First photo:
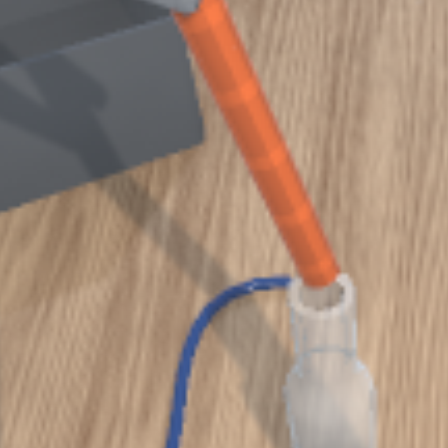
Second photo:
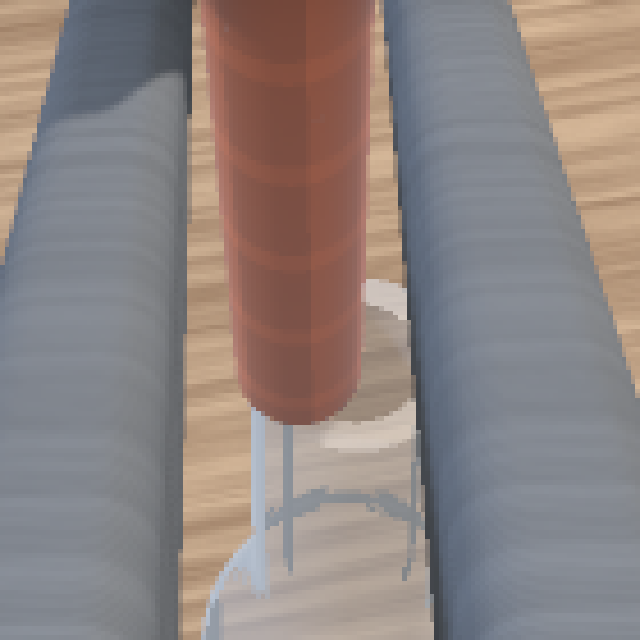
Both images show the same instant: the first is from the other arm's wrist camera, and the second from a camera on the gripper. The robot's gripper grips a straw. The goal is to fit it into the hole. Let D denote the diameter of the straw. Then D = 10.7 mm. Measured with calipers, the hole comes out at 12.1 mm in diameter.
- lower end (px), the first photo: [320, 273]
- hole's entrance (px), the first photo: [321, 292]
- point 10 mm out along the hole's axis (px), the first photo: [318, 266]
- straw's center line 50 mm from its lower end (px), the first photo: [244, 106]
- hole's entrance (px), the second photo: [353, 361]
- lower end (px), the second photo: [298, 363]
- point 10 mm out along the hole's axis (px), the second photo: [355, 290]
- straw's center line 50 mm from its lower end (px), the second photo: [291, 134]
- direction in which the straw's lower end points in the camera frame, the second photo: [0.03, 0.48, 0.87]
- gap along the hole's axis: 0.0017 m
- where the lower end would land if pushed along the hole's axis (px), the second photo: [298, 374]
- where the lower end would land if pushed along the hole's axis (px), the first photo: [321, 277]

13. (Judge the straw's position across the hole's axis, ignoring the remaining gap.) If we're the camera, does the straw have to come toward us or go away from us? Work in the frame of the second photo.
away from us

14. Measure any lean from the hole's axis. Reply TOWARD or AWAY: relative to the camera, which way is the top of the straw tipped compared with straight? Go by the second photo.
TOWARD

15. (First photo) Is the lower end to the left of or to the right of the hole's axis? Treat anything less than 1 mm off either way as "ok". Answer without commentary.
ok
